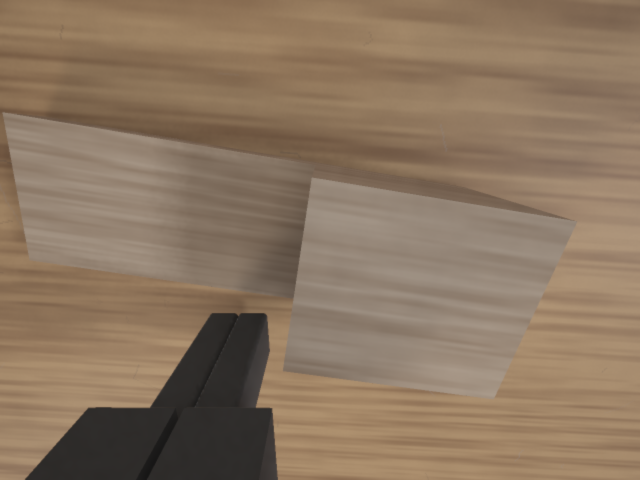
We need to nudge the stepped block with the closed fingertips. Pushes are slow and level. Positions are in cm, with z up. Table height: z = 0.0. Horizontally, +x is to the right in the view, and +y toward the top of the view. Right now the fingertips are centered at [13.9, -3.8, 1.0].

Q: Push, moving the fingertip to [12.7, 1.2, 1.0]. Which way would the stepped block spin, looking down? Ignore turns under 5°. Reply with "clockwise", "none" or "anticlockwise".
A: clockwise

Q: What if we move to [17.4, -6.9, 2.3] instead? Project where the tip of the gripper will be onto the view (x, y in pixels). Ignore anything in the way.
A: [319, 413]
